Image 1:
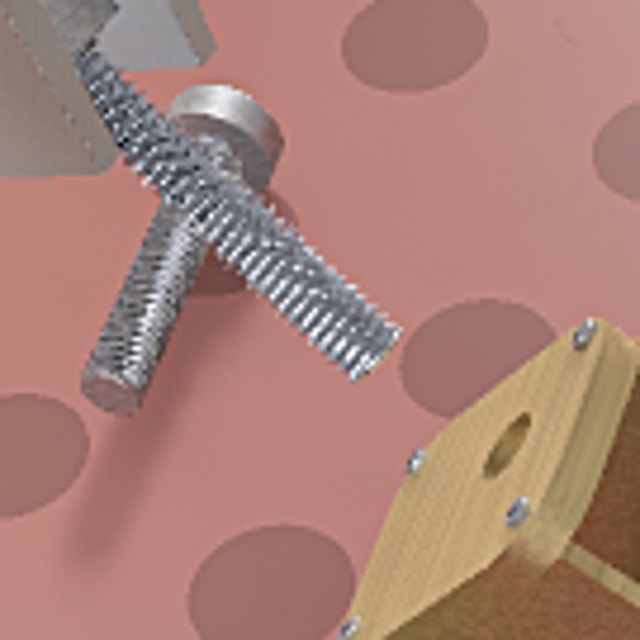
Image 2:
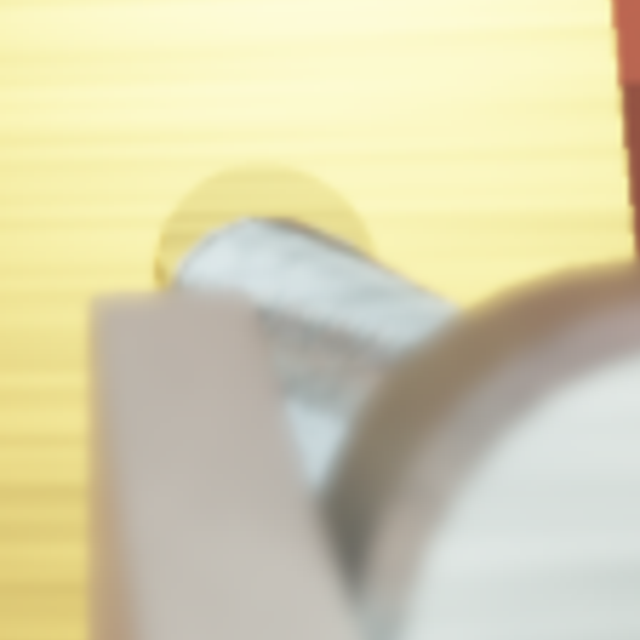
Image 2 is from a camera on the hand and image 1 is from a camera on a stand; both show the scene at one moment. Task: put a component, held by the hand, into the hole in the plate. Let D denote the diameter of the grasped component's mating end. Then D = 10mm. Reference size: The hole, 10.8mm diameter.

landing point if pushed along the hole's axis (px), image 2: (280, 275)
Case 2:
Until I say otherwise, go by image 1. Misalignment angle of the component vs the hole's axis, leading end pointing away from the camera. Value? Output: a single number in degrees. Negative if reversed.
-7
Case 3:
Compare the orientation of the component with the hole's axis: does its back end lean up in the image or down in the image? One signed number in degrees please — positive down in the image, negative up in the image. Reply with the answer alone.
-10
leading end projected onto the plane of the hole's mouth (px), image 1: (507, 443)
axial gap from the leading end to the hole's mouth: 20.4 mm
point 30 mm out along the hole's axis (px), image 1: (314, 320)
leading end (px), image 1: (378, 358)
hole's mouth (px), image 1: (506, 447)
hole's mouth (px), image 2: (267, 278)
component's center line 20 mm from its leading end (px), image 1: (261, 247)
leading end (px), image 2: (274, 334)
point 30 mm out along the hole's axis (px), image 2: (253, 372)
